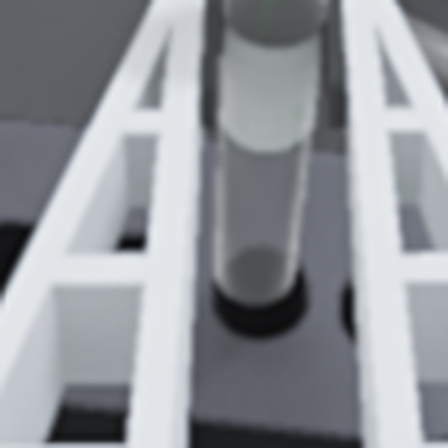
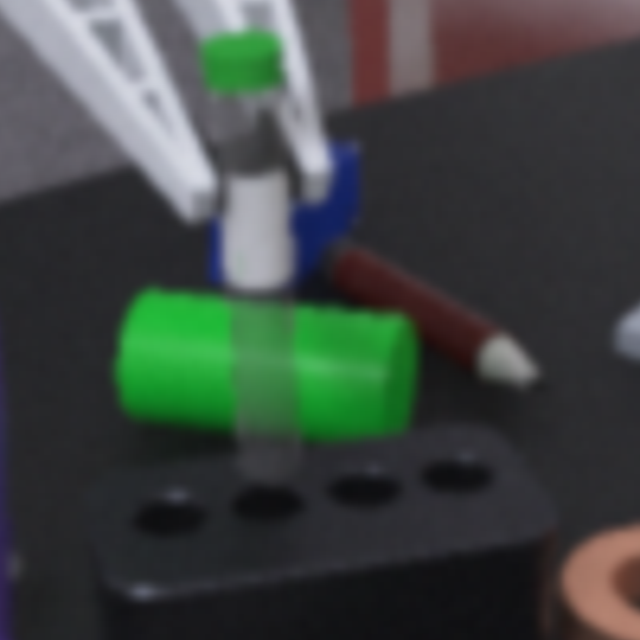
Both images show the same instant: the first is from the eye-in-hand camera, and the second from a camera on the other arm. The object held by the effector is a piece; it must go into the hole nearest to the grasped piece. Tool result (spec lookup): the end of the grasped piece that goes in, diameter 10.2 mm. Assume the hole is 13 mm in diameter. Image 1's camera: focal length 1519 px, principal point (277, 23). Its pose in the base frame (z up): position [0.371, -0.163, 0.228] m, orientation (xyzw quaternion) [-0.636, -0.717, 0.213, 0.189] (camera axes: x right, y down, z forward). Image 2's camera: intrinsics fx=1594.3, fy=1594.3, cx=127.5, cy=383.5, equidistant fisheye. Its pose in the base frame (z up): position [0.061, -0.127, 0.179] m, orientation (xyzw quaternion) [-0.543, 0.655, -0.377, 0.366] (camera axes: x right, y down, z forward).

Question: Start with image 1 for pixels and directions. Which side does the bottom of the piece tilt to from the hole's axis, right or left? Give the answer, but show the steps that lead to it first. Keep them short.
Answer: Bottom at (254, 271)
50 mm back along its center line: (272, 43)
If it were straight, that would be at (248, 73)
The difference has a component of 24.7 px right
At about 9.65 px/mm, that's 24.7 / 9.65 = 2.6 mm
Its tail end leans asin(2.6 / 50) = 3° that way, so its bottom points left
So: Left

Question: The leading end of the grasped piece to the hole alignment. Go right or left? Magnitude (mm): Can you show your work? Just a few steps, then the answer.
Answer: Bottom at (254, 271), hole at (260, 292)
Gap along the axis ≈ 6.7 mm
Pushed straight in, it lands at (254, 292)
Its miss has a component of 5.7 px left
Scale that way ≈ 7.45 px/mm
Offset = 5.7 / 7.45 = 0.8 mm
So: 0.8 mm right

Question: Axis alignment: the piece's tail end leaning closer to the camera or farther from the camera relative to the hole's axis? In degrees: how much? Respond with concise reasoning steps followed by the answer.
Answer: If it were straight, the piece would be seen about 24° from end-on
It's seen about 28° from end-on
Its tail end leans 28 - 24 = 4° farther from the camera, so its bottom points closer to the camera
So: 4° farther

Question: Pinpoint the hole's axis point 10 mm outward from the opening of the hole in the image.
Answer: (259, 261)

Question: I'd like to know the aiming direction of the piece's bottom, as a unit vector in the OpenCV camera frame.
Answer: [-0.05, 0.61, 0.79]

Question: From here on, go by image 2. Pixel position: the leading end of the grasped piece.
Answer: (270, 466)

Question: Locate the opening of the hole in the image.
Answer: (267, 501)

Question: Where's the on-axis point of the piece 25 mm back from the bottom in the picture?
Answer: (263, 339)

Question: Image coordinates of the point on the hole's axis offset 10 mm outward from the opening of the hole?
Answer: (265, 450)

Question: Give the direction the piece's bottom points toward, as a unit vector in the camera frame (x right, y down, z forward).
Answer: [0.10, 0.85, 0.52]

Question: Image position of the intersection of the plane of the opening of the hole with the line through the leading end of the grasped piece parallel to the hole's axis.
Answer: (271, 500)
